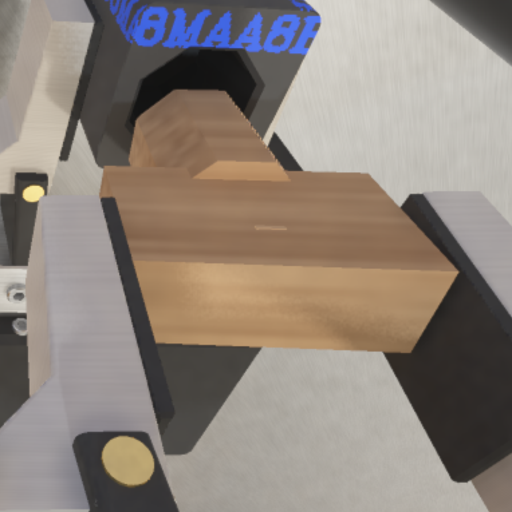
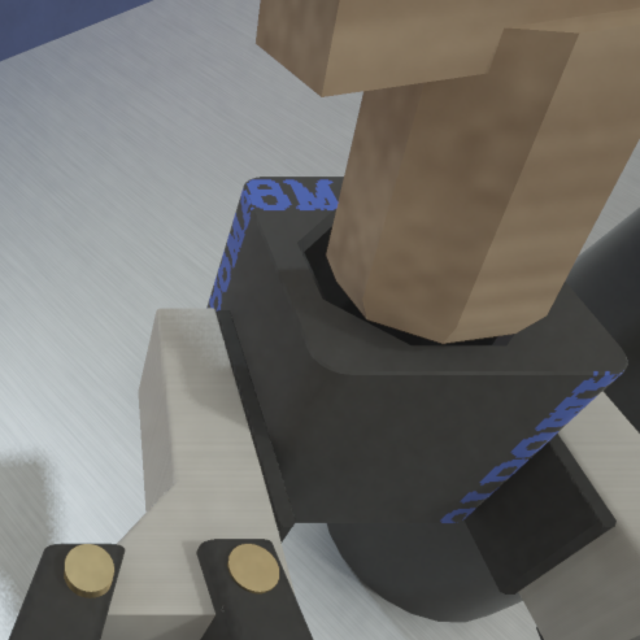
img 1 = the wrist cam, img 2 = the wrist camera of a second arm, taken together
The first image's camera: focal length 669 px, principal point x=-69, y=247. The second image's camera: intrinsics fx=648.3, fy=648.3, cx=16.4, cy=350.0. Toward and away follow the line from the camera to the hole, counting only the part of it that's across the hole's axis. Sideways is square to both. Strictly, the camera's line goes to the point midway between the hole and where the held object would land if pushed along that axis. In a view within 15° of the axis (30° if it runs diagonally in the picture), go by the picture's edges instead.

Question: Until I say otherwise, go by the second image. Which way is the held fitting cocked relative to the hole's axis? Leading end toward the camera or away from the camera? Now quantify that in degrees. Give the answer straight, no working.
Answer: 1 deg toward
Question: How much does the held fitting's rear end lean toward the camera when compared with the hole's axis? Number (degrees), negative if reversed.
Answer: -1
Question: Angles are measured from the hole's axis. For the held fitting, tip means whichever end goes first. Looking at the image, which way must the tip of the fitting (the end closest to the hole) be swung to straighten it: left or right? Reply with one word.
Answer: left
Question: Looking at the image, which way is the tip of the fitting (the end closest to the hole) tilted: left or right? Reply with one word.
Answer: right
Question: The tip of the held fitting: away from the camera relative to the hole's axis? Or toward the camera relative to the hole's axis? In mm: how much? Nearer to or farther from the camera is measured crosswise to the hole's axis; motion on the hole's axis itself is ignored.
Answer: 4.1 mm toward
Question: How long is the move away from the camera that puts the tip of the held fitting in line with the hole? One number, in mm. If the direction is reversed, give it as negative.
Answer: +4.1
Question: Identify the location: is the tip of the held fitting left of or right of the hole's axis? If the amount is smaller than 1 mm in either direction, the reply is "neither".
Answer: Right
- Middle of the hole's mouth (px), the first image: x=193, y=106
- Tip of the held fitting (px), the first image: x=183, y=133
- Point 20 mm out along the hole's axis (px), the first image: x=236, y=175
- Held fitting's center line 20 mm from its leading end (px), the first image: x=214, y=191
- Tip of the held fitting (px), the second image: x=430, y=288
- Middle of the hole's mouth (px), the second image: x=412, y=269
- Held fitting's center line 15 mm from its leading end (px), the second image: x=481, y=149
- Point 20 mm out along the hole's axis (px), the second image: x=516, y=94
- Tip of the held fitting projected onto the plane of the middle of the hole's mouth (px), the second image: x=423, y=299
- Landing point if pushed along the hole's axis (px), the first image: x=180, y=128
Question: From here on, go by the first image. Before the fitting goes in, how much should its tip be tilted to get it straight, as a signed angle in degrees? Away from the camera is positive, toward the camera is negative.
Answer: -10°
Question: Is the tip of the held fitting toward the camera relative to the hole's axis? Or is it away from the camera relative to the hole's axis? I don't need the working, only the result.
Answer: Away
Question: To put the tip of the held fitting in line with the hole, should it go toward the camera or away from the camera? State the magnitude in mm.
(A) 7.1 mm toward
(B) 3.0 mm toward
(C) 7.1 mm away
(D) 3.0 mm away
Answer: B
